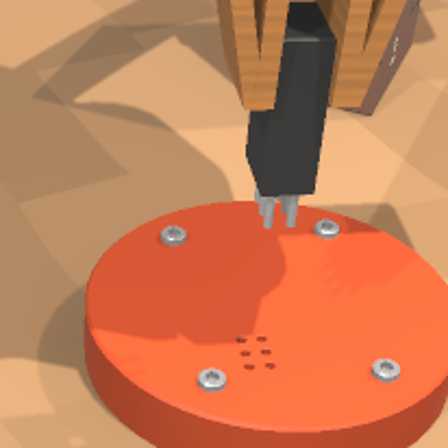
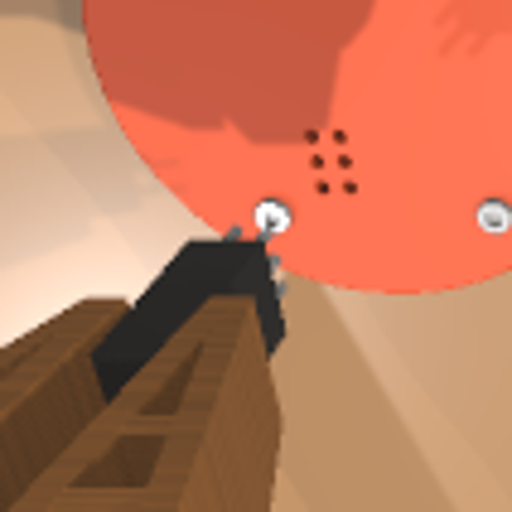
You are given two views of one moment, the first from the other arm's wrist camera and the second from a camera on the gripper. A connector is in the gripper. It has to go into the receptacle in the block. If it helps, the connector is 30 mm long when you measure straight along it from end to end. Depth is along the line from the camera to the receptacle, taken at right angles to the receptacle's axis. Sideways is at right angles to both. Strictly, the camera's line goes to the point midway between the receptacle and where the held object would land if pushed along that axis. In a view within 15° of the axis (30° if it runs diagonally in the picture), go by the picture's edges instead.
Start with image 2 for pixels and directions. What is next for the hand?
It's lined up and straight, so guide it straight in.
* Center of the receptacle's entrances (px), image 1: (255, 351)
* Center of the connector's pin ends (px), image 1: (274, 212)
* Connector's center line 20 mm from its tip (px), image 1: (289, 89)
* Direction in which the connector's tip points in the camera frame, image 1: [-0.04, 0.72, 0.70]
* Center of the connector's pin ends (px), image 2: (259, 258)
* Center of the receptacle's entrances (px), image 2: (330, 162)
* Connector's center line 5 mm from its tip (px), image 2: (244, 280)
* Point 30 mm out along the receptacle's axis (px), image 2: (248, 272)
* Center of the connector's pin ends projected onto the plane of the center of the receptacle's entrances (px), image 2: (331, 162)
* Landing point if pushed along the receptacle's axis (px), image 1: (256, 351)

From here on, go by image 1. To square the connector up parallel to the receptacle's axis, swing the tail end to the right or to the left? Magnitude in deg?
0°
